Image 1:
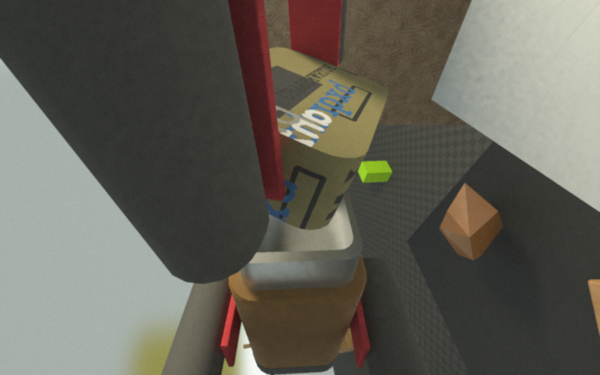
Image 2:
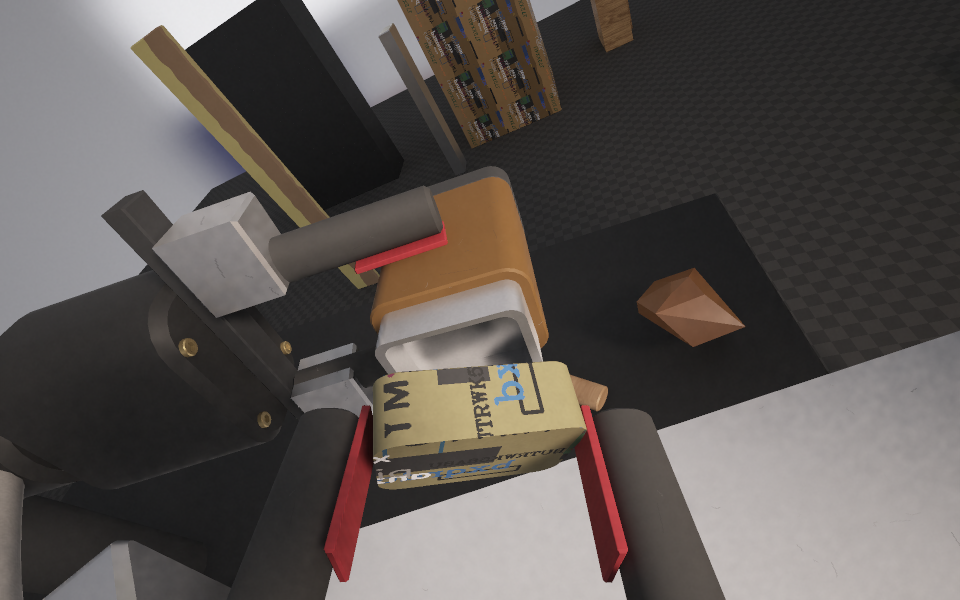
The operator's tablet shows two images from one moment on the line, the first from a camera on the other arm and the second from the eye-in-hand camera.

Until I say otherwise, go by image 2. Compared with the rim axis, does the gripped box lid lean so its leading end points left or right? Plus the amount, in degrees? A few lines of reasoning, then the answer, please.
Leading end at (468, 396)
10 mm back along its center line: (475, 442)
If it were straight, that would be at (469, 437)
The difference has a component of 5.9 px right
At about 4.95 px/mm, that's 5.9 / 4.95 = 1.2 mm
Its rear end leans asin(1.2 / 10) = 7° that way, so its leading end points left
=> left, 7 degrees

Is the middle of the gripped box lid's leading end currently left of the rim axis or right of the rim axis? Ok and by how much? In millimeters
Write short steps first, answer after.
Leading end at (468, 396), rim at (462, 362)
Gap along the axis ≈ 11.4 mm
Pushed straight on, it lands at (467, 357)
Its miss has a component of 5.5 px right
Scale that way ≈ 4.15 px/mm
Offset = 5.5 / 4.15 = 1.3 mm
=> right, 1.3 mm

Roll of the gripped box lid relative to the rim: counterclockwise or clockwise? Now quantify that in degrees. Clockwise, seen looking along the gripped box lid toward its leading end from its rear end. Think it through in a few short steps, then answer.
Across its leading end, its midline runs from (375, 404) to (554, 389)
Matched to the rim, that would run from (385, 419) to (557, 372)
So it's rolled about 25° clockwise
=> clockwise, 25 degrees

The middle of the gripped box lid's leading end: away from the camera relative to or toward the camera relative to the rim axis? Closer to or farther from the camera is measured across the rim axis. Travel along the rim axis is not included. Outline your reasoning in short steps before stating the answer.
Image 2: leading end at (468, 396), rim at (462, 362)
Image 1: leading end at (289, 147), rim at (295, 191)
Let g be the gap along the axis, d the offset away from image 2's camera, and s the offset to the right in image 2
s ≈ 1.3 mm
In image 2 it looks 7.3 mm out along the axis: 0.75 g + 0.66 d - 0.01 s = 7.3
In image 1 it looks -1.5 mm across the axis (right is positive): 0.96 d + 0.28 s = -1.5
Solving: g = 11.5 mm, d = -1.9 mm
=> toward

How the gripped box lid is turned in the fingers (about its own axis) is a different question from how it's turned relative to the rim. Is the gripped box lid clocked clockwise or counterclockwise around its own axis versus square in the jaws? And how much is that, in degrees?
clockwise, 8 degrees

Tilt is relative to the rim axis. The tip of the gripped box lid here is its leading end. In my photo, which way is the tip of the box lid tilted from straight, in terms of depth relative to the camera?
Toward the camera
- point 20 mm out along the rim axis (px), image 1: (296, 114)
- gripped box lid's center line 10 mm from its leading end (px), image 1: (301, 103)
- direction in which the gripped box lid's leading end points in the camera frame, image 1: [-0.26, 0.74, 0.62]
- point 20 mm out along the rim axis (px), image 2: (463, 437)
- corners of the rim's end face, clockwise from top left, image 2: (368, 348), (522, 306), (547, 376), (413, 408)
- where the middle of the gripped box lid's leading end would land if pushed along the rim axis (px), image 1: (289, 186)
